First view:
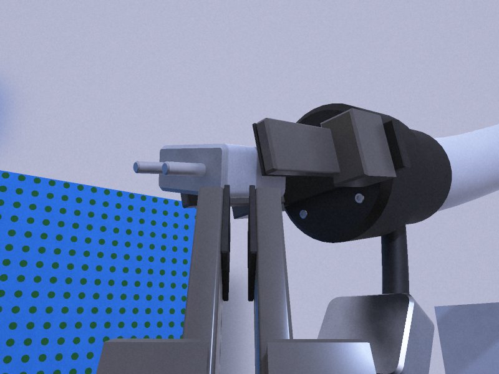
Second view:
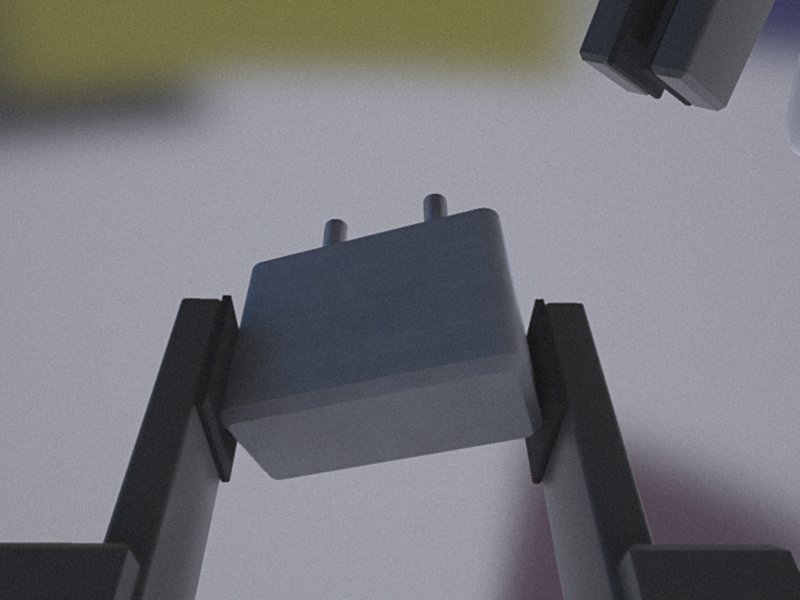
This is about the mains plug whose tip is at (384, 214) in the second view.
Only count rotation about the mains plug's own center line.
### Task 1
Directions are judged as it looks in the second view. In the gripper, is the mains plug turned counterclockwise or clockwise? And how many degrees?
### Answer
19° counterclockwise
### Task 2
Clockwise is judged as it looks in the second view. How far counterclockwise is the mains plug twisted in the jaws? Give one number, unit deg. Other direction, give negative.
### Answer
19
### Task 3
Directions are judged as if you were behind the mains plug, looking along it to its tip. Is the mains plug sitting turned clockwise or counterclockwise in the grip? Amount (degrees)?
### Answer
19° counterclockwise
